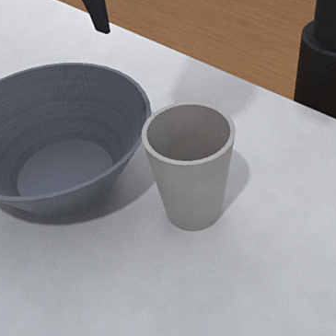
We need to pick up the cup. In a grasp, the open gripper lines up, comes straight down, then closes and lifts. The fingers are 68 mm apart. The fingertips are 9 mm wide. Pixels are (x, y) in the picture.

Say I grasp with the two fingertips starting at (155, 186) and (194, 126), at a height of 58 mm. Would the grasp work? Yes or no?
Yes
